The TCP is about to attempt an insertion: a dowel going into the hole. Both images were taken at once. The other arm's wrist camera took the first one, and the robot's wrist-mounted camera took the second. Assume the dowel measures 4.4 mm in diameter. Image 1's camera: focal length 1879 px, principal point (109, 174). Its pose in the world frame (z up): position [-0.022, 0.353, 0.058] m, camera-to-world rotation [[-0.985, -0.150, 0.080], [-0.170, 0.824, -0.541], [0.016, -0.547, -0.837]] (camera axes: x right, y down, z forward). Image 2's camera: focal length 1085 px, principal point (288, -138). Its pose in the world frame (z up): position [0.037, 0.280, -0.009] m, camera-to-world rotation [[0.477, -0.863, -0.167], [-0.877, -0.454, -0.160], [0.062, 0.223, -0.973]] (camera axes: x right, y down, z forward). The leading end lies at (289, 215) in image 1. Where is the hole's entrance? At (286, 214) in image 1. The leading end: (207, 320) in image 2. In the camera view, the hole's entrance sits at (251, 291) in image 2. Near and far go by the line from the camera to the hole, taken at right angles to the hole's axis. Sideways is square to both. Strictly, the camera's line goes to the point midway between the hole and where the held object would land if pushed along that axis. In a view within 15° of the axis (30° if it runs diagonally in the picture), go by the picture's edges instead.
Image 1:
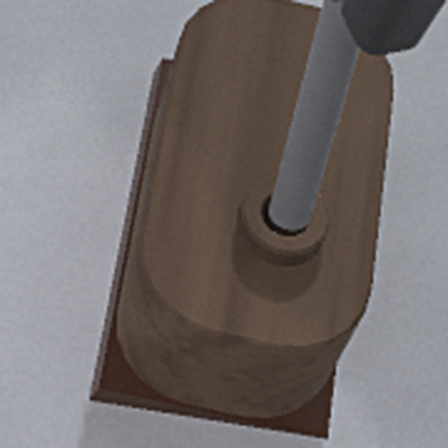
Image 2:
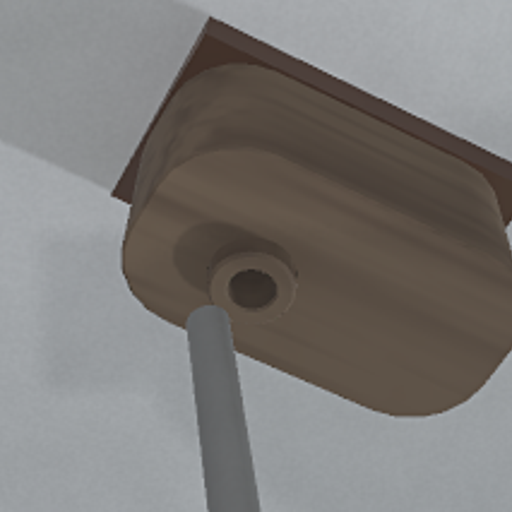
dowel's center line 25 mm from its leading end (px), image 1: (336, 42)
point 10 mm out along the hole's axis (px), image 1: (307, 165)
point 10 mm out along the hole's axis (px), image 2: (248, 360)
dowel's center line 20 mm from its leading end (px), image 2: (231, 493)
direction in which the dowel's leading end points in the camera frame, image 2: [-0.17, -0.35, 0.92]
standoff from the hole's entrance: 8.1 mm
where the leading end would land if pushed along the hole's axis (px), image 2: (212, 266)
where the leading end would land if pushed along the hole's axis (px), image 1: (272, 253)
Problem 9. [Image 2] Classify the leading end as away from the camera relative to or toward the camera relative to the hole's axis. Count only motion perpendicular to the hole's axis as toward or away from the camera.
toward
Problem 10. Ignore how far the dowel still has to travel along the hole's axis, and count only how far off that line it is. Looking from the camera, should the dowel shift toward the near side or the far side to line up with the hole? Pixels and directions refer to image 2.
Far side
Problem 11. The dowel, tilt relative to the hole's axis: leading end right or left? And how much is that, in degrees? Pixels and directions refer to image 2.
left, 10°
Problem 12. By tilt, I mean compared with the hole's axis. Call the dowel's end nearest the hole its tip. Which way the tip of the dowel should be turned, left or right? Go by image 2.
It should be turned to the right.
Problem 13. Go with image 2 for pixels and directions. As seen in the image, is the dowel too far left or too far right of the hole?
Too far left
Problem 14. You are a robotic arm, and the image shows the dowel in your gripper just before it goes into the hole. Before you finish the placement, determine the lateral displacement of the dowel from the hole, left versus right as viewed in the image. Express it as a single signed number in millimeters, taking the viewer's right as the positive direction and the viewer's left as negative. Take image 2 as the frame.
-4.4 mm
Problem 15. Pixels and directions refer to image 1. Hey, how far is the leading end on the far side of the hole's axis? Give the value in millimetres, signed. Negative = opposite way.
-5.3
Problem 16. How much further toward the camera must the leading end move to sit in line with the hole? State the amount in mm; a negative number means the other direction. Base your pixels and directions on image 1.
-5.3
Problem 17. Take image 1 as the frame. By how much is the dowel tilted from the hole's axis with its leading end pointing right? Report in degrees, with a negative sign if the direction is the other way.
6
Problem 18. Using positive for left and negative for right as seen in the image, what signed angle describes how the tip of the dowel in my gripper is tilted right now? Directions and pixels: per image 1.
-6°
